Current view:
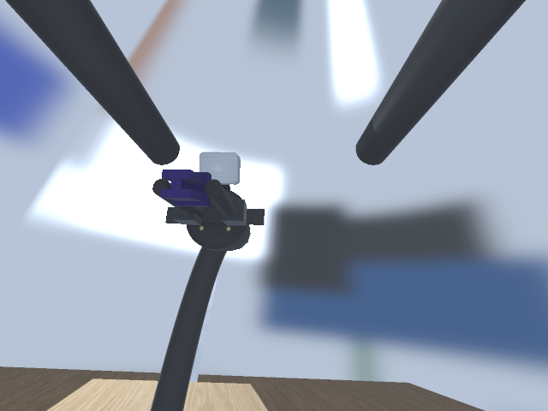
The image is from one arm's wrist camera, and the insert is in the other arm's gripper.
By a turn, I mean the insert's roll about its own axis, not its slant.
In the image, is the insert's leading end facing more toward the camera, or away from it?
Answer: Toward
